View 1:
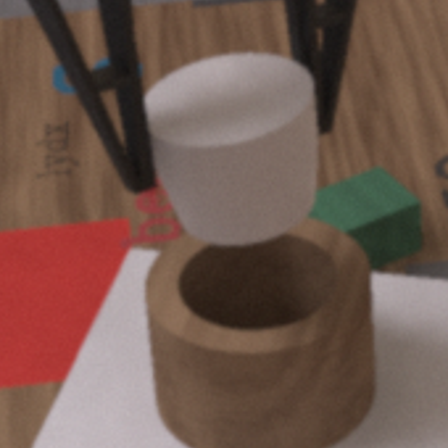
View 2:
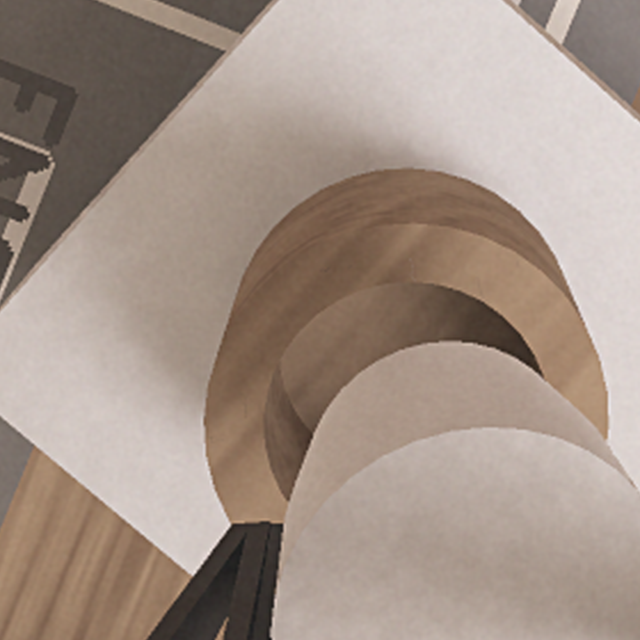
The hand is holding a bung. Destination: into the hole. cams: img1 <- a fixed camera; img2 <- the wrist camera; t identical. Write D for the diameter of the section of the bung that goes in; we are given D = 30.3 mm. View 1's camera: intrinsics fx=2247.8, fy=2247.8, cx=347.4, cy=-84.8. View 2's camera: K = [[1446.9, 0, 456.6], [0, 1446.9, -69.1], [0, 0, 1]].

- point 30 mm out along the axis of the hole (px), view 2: (414, 558)

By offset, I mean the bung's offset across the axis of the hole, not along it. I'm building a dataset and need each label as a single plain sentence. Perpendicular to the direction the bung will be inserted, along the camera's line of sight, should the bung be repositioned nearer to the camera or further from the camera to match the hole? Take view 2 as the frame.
It should be repositioned further from the camera.

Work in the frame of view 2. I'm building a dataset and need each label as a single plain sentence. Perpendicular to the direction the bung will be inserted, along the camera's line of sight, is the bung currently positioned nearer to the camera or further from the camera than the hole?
It is positioned nearer to the camera.
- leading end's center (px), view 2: (442, 470)
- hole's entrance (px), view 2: (407, 423)
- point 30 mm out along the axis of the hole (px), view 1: (249, 150)
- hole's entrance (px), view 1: (258, 279)

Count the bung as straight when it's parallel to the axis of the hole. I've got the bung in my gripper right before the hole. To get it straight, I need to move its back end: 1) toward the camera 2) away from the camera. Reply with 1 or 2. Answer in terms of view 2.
1

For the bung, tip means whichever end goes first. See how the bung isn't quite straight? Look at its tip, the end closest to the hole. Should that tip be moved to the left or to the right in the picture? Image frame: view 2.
Right

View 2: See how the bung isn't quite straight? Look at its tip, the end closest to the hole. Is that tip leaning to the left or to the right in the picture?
Left
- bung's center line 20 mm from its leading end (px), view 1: (229, 114)
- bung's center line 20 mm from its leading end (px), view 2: (472, 595)
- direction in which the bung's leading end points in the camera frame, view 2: [-0.13, -0.14, 0.98]
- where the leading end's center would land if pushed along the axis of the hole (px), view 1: (254, 294)
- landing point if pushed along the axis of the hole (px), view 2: (434, 388)
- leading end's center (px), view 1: (247, 205)

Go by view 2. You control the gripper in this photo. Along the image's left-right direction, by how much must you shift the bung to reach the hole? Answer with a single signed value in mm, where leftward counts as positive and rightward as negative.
+3.1 mm

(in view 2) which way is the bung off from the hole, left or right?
right
